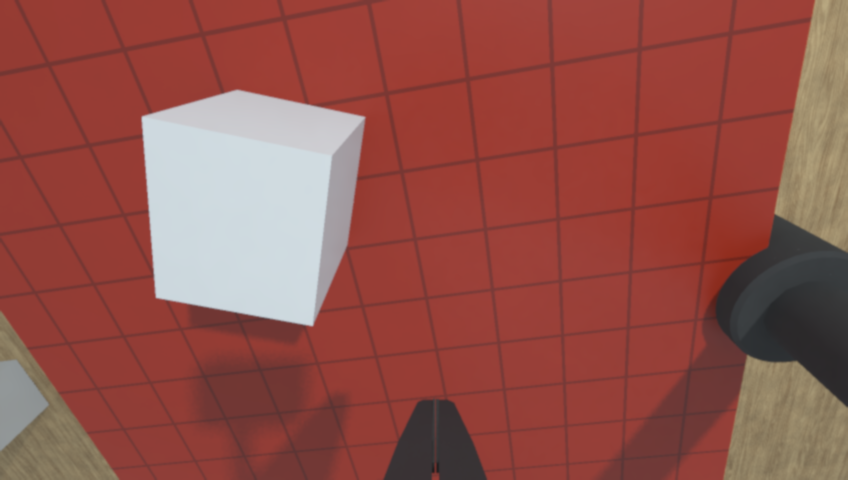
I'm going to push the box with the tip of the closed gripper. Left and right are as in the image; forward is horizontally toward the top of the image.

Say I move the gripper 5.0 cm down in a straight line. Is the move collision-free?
Yes
